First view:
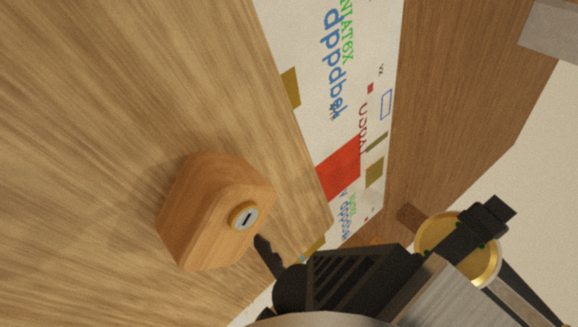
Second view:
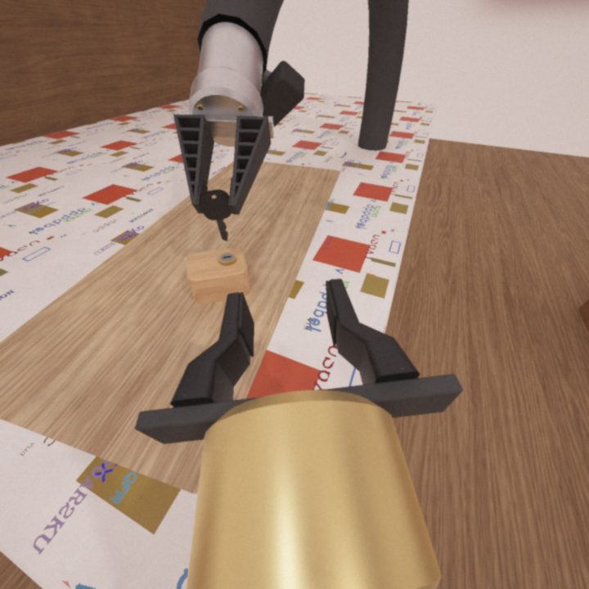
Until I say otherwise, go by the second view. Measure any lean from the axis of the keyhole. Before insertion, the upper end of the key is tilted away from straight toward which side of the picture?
Left
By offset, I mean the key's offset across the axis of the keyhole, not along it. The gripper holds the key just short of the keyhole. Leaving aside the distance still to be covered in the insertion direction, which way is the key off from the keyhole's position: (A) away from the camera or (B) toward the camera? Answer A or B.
A
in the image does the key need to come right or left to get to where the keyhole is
left
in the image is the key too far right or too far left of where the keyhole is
too far right
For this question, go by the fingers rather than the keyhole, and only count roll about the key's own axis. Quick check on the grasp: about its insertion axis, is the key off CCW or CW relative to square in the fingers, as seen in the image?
CCW
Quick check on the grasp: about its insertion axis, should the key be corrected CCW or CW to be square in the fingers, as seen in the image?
CW
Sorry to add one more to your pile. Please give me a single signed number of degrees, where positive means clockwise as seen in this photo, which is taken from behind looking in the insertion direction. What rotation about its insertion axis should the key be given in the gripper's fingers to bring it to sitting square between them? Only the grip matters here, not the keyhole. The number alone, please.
17
